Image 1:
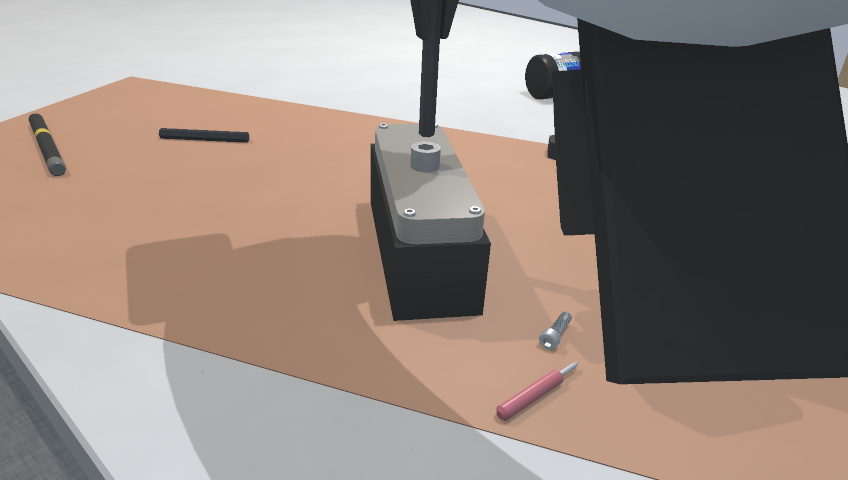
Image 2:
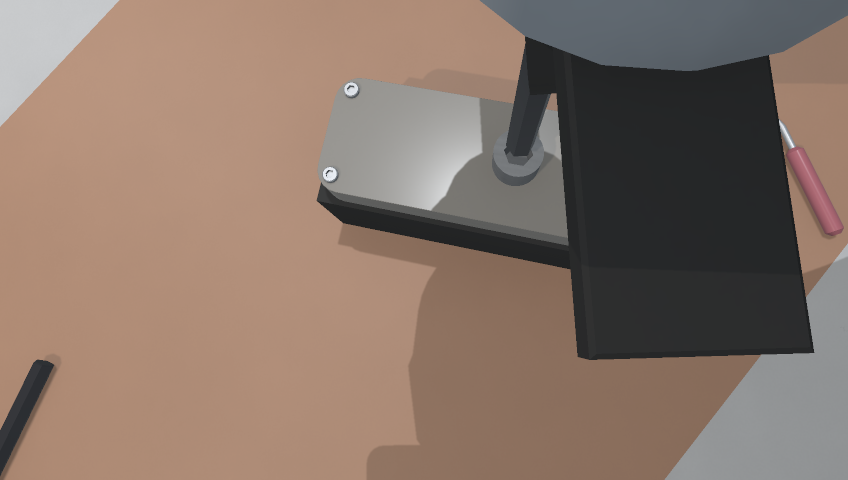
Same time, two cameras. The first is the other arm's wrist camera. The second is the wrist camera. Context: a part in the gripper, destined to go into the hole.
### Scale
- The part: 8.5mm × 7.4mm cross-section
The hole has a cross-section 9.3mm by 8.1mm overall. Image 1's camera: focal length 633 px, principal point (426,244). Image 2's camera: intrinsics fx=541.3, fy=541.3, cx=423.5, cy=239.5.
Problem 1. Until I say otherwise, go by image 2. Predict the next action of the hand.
Turn the part 14.4 degrees clockwise, as seen from its upper end. Then guide it straight in.
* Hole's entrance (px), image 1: (425,147)
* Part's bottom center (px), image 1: (426,134)
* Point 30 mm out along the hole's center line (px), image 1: (428,91)
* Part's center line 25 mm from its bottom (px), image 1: (428,88)
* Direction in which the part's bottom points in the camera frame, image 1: [-0.05, 0.86, 0.51]
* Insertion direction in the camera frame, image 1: [-0.05, 0.86, 0.51]
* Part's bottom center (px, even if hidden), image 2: (519,144)
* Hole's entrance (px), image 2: (518,152)
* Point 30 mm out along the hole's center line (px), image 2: (528,115)
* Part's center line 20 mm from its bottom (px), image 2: (526,119)
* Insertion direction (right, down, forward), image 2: [0.08, 0.16, 0.98]
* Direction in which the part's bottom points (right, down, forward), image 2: [0.08, 0.16, 0.98]
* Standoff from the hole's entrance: 7 mm
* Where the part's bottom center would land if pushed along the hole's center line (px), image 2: (517,152)
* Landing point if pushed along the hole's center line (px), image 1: (425,146)
